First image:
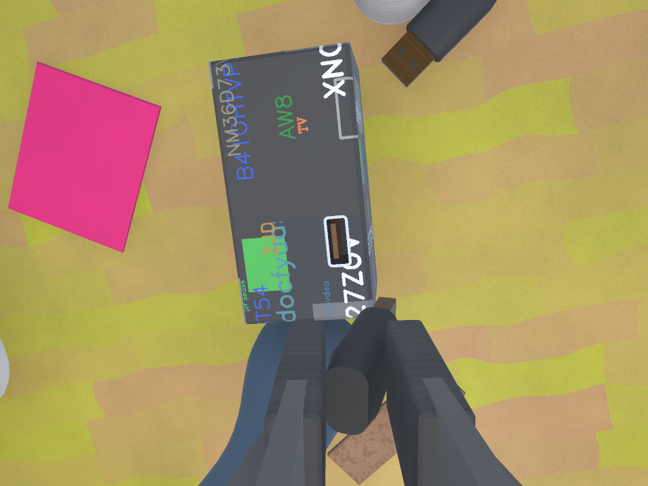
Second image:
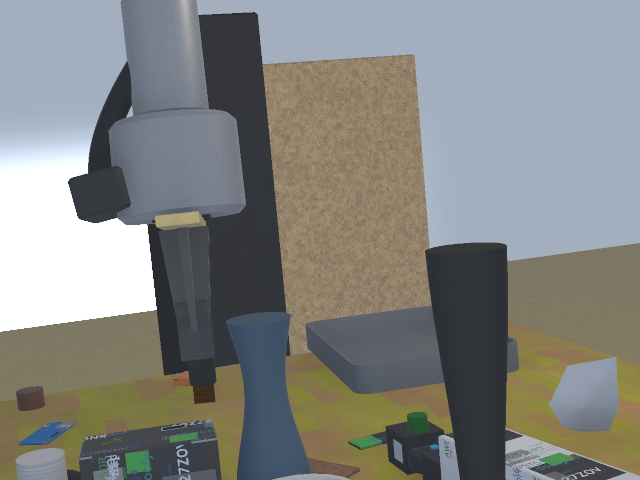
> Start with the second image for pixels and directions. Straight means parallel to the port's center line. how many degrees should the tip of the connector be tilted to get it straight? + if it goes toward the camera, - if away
+10.3°
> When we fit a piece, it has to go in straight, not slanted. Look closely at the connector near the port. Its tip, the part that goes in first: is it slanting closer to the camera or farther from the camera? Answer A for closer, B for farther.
B
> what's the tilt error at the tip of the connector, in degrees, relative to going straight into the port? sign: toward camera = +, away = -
-10.3°
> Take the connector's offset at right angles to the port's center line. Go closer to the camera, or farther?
Closer.
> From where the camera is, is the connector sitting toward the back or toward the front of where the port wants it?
back
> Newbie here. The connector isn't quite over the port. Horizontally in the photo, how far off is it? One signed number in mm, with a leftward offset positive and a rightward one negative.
-19 mm
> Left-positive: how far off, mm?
-19 mm
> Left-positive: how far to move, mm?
19 mm
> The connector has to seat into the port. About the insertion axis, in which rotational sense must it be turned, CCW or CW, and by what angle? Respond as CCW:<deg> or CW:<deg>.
CCW:6.2
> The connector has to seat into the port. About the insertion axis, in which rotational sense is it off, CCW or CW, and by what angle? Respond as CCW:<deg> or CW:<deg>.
CW:6.2
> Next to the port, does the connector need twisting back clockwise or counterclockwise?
counterclockwise
